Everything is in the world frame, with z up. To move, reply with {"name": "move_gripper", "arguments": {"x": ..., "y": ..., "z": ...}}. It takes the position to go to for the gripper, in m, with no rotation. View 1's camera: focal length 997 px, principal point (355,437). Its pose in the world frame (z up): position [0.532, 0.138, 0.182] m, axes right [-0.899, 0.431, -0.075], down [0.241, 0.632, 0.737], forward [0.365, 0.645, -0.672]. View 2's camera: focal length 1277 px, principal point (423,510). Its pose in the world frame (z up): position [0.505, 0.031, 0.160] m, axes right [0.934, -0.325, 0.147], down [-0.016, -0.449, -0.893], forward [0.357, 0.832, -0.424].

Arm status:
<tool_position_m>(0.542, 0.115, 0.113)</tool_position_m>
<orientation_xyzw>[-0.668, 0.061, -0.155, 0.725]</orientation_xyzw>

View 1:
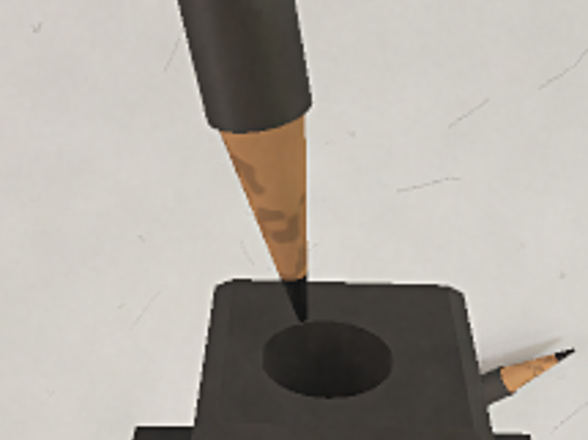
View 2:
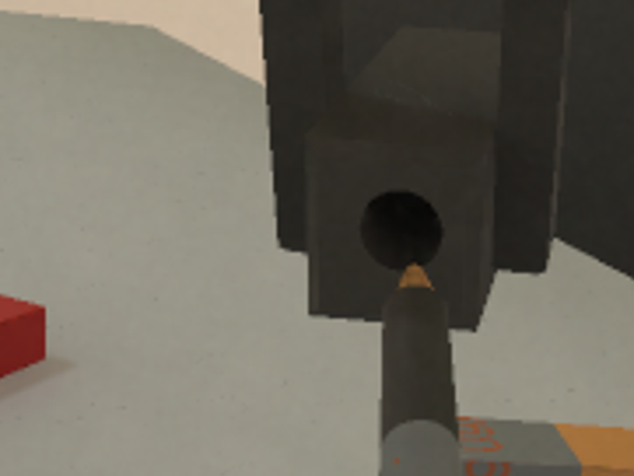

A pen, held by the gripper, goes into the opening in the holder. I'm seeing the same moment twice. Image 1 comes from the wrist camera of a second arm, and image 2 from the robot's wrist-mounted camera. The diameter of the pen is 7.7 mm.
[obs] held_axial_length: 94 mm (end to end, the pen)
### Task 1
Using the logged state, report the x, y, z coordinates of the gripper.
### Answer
(0.542, 0.115, 0.113)
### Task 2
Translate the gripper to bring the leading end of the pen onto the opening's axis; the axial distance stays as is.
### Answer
{"name": "move_gripper", "arguments": {"x": 0.540, "y": 0.116, "z": 0.116}}
